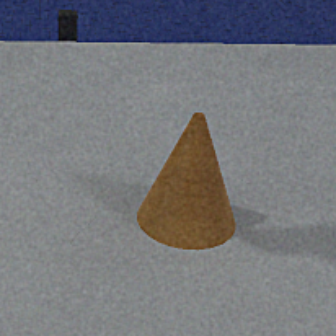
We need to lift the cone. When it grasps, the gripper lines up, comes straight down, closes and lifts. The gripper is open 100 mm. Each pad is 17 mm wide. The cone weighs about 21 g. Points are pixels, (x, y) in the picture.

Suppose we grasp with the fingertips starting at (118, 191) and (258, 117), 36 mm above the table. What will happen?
It's held firmly, and lifts cleanly.
